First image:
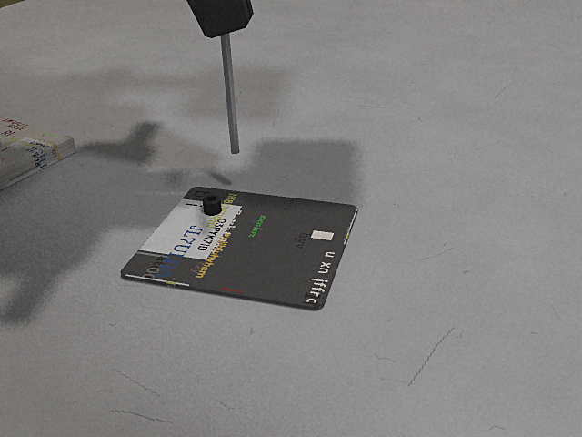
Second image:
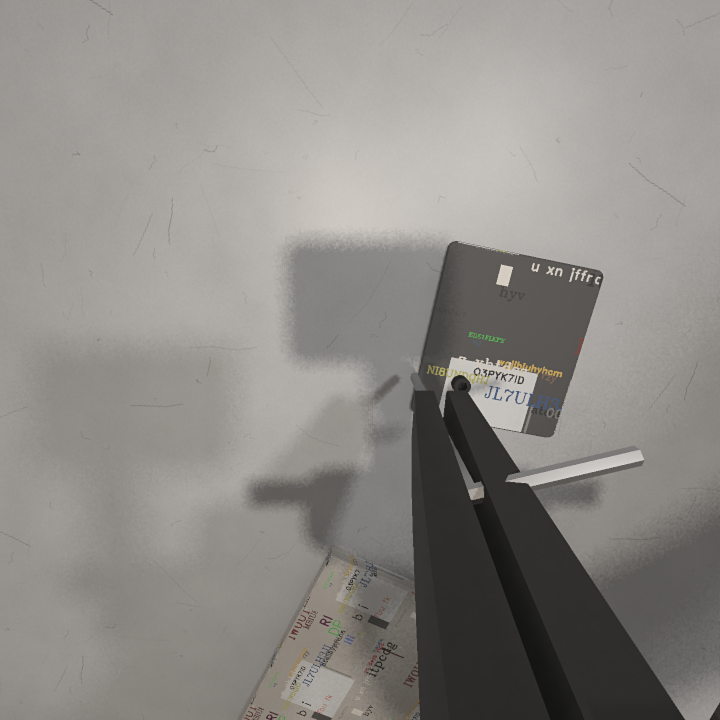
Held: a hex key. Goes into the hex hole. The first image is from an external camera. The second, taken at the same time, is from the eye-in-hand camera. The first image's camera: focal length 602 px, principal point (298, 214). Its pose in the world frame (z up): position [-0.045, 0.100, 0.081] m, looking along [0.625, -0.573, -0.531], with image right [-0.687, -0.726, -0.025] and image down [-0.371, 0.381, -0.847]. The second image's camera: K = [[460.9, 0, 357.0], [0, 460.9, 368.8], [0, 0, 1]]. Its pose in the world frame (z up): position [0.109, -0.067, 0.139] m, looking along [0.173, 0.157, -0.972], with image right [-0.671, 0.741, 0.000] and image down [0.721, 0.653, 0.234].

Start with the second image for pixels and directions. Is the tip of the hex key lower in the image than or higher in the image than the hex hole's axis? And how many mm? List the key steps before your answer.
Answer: Leading end at (414, 376), hex hole at (462, 386)
Gap along the axis ≈ 9.3 mm
Pushed straight in, it lands at (411, 370)
Its miss has a component of 16.4 px toward the top of the picture
Scale that way ≈ 2.55 px/mm
Offset = 16.4 / 2.55 = 6.4 mm
So: higher, 6.4 mm
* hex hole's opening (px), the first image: (211, 198)
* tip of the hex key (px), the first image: (235, 152)
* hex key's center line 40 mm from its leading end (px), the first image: (226, 49)
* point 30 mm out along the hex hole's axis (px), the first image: (202, 122)
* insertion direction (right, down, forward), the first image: [0.03, 0.85, 0.53]
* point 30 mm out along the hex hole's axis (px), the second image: (483, 412)
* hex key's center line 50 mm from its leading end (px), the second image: (438, 425)
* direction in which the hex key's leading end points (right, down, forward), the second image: [0.00, -0.23, 0.97]
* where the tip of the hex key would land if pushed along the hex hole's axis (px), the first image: (237, 173)
